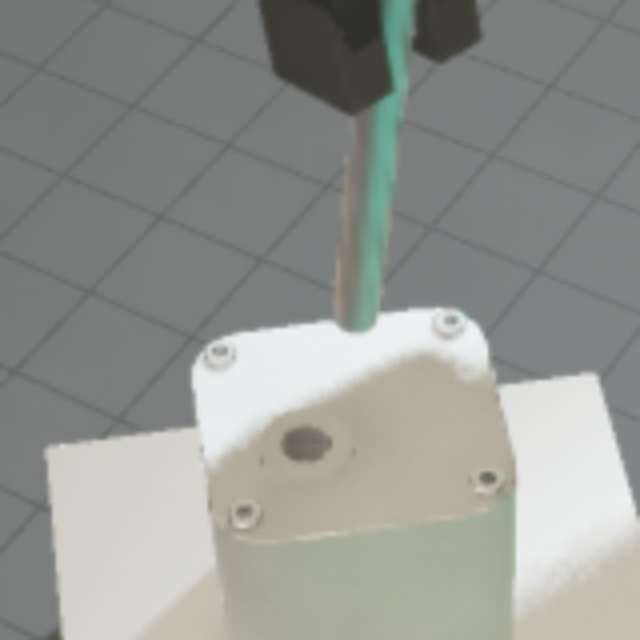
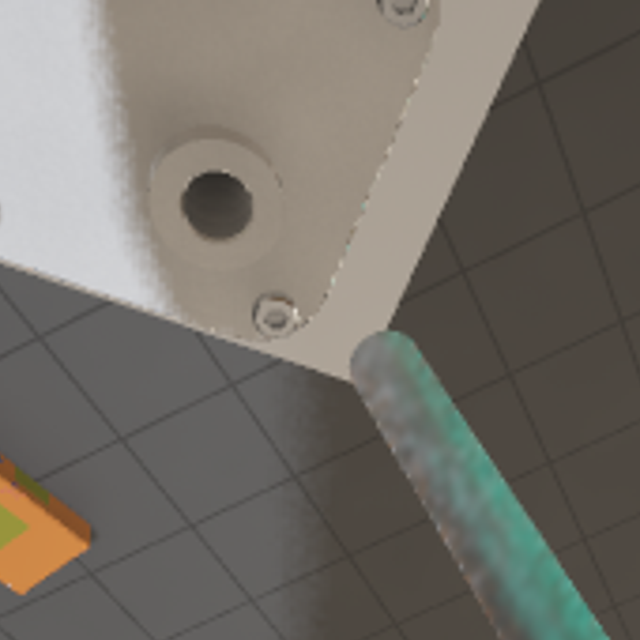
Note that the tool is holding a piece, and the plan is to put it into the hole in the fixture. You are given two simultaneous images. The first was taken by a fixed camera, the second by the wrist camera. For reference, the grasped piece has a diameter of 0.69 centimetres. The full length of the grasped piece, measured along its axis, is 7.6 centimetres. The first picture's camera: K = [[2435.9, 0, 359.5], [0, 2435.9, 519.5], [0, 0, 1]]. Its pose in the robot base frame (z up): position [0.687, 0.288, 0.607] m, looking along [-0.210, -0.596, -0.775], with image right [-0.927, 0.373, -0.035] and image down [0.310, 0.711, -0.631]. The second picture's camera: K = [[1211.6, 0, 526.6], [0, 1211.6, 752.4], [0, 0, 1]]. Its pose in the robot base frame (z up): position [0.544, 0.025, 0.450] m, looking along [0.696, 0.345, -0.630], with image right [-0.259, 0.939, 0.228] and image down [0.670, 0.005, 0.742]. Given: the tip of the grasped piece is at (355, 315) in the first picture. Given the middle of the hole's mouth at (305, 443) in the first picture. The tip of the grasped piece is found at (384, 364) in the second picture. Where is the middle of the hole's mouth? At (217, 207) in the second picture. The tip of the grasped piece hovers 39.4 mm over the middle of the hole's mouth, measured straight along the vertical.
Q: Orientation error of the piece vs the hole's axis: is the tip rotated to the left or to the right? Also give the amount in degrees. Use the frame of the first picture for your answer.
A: left, 5°

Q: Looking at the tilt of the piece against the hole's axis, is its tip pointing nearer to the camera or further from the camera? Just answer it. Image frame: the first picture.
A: further

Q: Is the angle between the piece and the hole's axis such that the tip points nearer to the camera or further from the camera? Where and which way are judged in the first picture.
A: further

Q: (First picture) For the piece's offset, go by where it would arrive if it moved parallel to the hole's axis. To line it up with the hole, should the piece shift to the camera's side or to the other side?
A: the other side
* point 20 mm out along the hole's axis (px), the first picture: (299, 359)
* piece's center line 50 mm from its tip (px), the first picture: (380, 87)
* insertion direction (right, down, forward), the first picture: [0.04, 0.63, 0.78]
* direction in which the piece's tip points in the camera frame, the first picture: [-0.07, 0.52, 0.85]
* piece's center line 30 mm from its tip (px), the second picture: (501, 554)
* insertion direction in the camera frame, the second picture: [-0.23, -0.74, 0.63]
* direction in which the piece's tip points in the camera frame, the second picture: [-0.39, -0.70, 0.60]
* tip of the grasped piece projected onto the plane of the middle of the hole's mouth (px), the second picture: (331, 180)
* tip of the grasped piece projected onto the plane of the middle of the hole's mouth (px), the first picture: (364, 486)
